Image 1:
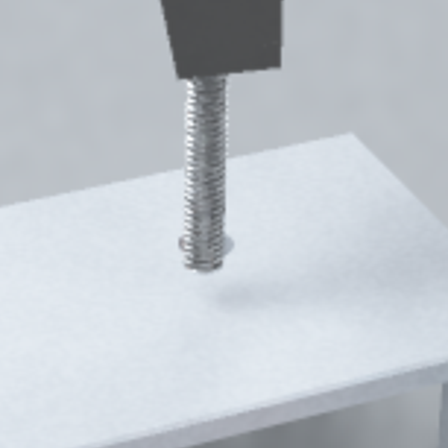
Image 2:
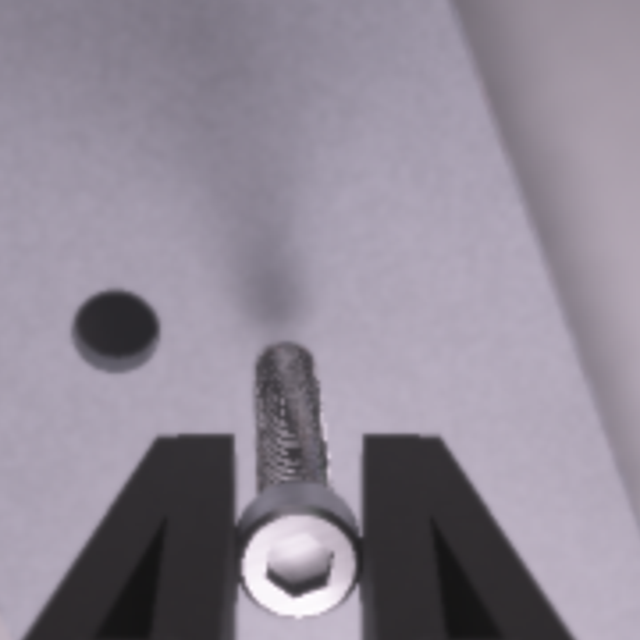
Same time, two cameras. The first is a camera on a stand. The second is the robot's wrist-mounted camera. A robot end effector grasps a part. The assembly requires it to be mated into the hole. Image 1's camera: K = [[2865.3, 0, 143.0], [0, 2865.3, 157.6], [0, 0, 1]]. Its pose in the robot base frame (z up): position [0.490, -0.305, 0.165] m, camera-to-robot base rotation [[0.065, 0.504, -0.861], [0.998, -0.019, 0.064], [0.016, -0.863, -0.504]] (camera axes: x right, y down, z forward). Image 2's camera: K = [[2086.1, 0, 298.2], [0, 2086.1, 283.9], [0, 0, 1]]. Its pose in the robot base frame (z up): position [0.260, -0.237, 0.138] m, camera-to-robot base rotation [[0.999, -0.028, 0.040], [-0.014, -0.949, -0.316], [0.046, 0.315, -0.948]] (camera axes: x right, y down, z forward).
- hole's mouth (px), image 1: [206, 243]
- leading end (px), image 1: [203, 264]
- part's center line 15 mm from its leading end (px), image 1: [206, 124]
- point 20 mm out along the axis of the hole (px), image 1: [211, 63]
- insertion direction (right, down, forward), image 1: [-0.02, 0.86, 0.50]
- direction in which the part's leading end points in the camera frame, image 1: [-0.01, 0.87, 0.49]
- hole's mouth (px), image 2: [116, 331]
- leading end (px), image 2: [285, 370]
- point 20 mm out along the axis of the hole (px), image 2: [102, 459]
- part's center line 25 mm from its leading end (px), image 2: [298, 553]
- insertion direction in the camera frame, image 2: [-0.05, -0.31, 0.95]
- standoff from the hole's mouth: 4 mm
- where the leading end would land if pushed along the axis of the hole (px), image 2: [282, 346]
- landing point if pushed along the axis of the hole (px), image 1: [201, 301]
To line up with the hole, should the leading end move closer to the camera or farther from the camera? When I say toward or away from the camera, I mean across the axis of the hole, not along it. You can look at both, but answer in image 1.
farther
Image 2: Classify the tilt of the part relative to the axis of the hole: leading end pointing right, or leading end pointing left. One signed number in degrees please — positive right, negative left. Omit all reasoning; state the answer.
1
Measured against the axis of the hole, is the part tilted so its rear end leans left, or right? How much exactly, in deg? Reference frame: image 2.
left, 1°
